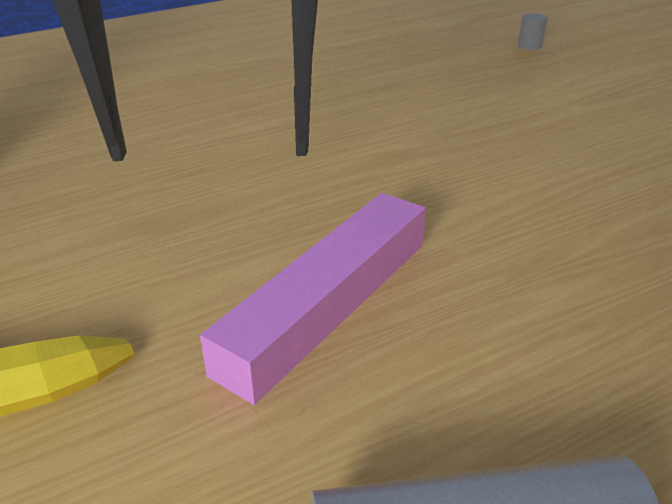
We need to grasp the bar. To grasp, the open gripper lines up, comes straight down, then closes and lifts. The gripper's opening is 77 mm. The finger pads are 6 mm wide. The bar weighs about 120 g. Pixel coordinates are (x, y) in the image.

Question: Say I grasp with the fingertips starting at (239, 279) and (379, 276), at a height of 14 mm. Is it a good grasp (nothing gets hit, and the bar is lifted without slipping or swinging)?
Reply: No.
